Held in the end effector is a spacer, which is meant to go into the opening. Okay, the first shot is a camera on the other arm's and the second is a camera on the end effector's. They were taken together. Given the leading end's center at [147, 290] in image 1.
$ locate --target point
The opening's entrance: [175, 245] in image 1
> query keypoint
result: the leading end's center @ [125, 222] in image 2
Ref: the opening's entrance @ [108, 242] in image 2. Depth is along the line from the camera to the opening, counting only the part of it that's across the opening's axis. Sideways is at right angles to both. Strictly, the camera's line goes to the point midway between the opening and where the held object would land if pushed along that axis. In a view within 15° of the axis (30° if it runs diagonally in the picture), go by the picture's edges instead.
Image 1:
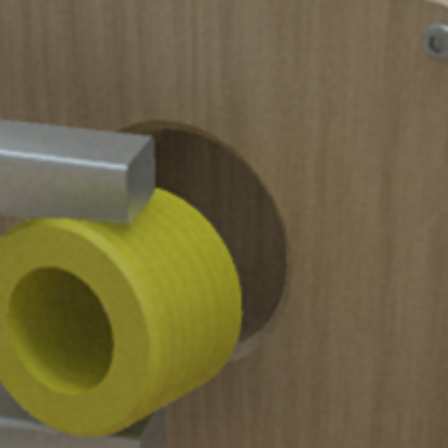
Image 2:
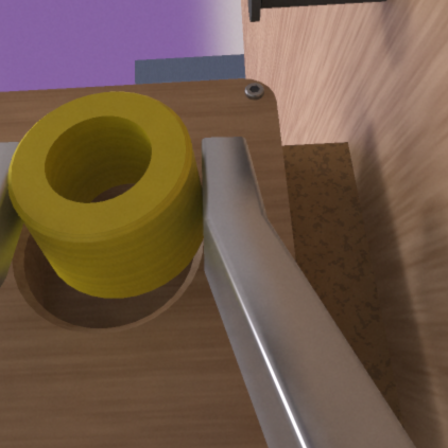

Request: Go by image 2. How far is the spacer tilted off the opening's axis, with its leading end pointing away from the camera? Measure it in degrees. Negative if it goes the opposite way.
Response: -1
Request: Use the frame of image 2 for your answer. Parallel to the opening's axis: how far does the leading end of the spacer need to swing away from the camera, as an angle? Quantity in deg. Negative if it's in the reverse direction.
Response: 1
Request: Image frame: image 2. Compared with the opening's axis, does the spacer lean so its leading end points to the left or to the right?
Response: right
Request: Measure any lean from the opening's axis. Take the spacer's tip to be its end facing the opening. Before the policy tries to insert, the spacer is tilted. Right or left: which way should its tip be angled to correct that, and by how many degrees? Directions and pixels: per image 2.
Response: Left, 4 degrees
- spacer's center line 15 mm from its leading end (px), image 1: [91, 315]
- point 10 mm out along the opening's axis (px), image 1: [140, 264]
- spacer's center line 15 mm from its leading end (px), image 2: [108, 182]
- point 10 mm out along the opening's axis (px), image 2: [100, 219]
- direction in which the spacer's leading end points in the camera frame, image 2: [0.12, 0.60, 0.79]
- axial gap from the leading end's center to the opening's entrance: 8.2 mm
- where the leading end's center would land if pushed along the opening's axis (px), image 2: [130, 241]
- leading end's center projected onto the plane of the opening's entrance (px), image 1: [175, 274]
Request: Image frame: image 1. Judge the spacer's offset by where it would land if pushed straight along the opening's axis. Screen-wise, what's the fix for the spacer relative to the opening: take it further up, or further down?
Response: Take it further up on the screen.
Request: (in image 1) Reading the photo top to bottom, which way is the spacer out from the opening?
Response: Toward the bottom
